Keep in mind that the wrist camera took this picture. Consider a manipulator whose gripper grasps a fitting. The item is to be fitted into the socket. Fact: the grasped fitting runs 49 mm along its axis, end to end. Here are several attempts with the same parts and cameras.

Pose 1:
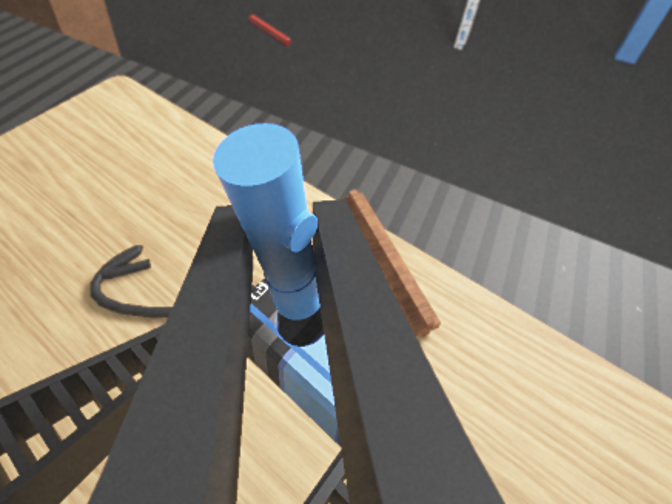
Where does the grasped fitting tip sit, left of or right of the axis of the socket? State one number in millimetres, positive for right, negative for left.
-1

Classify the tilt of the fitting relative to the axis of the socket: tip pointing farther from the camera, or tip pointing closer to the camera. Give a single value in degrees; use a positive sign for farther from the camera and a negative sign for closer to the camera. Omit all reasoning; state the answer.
2

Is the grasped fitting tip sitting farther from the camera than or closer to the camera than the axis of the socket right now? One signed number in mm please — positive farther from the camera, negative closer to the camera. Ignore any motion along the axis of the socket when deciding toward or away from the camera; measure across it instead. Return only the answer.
1
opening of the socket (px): (301, 320)
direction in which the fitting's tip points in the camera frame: [0.12, 0.71, 0.69]
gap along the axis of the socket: 9 mm

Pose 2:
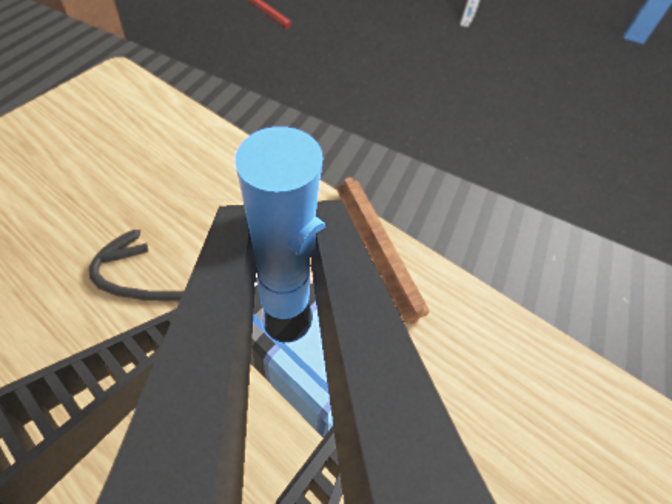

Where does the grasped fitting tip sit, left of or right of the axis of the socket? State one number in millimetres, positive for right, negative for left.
0

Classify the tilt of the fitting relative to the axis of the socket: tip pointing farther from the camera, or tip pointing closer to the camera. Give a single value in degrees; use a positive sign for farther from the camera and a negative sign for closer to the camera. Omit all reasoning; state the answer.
0

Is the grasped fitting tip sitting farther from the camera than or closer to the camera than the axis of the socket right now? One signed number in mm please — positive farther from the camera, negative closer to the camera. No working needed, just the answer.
0
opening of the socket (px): (286, 317)
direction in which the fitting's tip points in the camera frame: [-0.03, 0.70, 0.72]
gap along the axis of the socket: 12 mm

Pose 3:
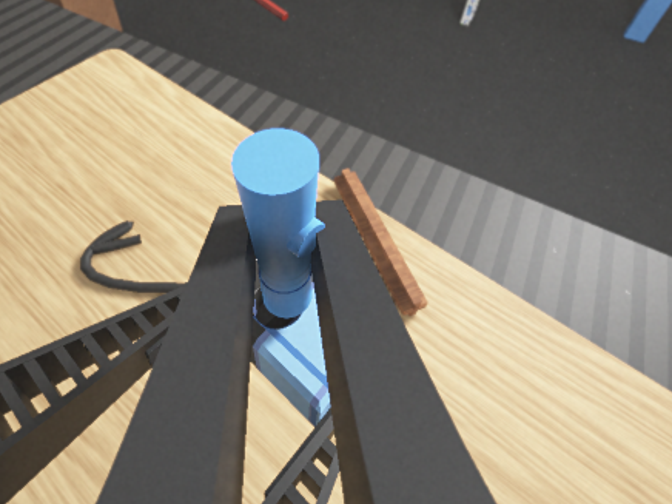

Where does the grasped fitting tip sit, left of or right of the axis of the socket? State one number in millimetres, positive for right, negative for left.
2

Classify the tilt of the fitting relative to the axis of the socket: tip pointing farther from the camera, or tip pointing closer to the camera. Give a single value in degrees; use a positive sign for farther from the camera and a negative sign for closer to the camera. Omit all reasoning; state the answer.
1

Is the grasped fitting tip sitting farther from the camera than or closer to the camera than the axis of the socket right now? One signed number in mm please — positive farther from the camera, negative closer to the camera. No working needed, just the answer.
-1
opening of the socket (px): (278, 302)
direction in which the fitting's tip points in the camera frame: [0.00, 0.68, 0.73]
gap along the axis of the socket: 5 mm
